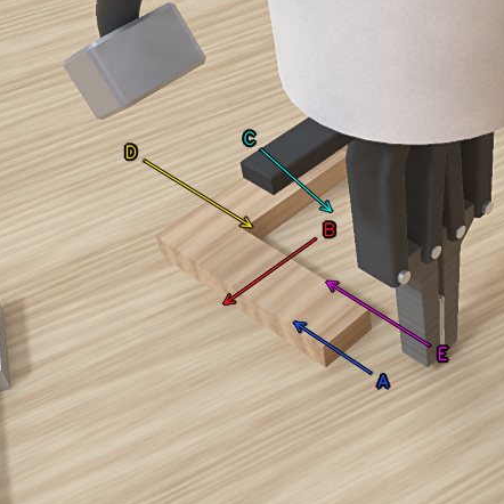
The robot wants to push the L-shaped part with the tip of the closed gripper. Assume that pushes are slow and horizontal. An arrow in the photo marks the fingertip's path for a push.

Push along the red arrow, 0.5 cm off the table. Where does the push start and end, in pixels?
From (315, 238) to (224, 303)

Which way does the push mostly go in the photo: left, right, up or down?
left

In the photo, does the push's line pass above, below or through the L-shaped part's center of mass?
Below it

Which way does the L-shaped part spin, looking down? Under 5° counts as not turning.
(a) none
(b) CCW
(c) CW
c
